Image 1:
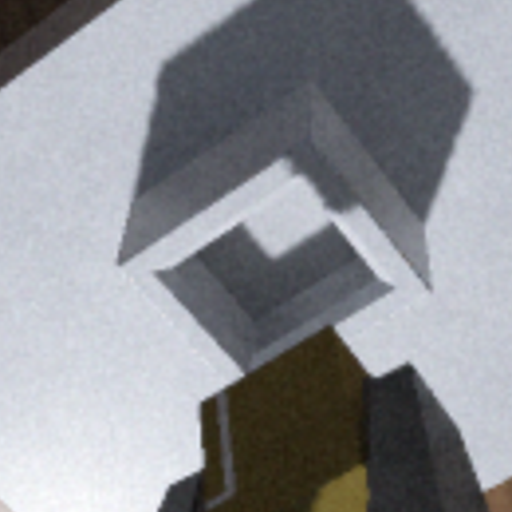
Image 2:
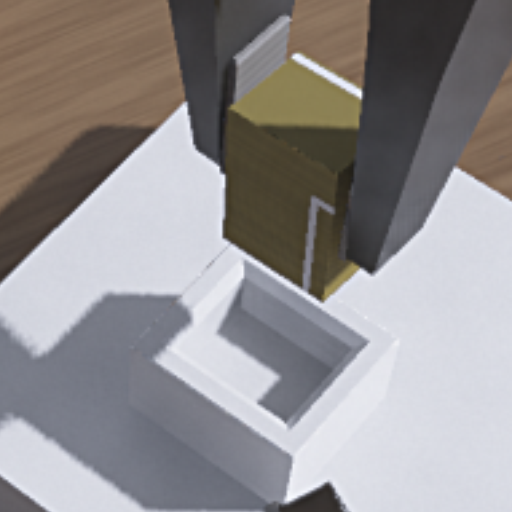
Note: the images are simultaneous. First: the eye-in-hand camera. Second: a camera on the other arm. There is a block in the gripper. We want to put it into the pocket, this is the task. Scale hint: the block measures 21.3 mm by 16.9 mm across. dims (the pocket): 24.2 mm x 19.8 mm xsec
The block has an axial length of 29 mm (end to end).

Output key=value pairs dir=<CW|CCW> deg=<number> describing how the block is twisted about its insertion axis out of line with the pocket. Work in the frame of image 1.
dir=CW deg=3
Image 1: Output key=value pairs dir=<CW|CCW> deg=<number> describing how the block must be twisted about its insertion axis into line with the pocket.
dir=CCW deg=3
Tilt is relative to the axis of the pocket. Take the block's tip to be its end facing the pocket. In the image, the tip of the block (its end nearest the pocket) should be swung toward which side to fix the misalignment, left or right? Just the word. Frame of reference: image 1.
right
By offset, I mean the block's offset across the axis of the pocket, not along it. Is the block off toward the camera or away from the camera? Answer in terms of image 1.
away from the camera
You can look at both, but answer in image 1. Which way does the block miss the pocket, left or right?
right
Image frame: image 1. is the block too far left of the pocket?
no
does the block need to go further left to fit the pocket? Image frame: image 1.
yes
